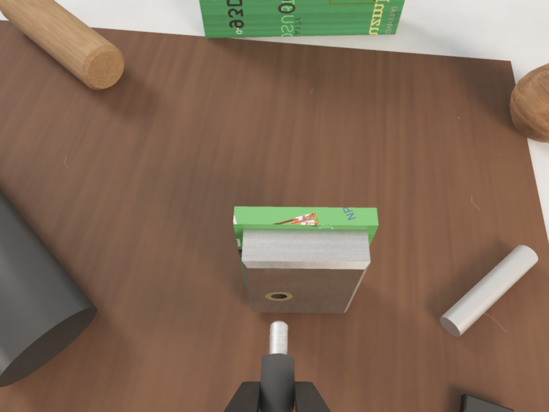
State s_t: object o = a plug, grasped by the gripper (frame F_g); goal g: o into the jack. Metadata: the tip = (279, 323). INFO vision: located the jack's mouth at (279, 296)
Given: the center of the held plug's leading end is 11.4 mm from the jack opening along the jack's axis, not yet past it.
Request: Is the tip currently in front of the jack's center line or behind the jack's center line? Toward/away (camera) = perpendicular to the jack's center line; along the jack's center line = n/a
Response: In front
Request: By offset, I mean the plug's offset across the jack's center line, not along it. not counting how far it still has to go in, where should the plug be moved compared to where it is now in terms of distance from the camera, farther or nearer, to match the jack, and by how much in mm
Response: farther, 8.3 mm
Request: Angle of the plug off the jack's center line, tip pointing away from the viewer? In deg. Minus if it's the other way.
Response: 5.6
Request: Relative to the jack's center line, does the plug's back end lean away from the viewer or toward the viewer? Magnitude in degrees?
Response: Toward, 5.6°
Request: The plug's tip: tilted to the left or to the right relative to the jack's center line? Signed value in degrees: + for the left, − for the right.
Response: -1.1
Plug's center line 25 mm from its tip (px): (276, 408)
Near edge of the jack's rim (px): (279, 293)
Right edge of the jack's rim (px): (287, 296)
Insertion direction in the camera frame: [0.01, -0.87, 0.50]
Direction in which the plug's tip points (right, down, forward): [0.03, -0.82, 0.58]
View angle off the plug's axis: 70.0°
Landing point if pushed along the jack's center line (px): (279, 288)
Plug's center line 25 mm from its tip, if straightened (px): (278, 410)
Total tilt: 5.7°
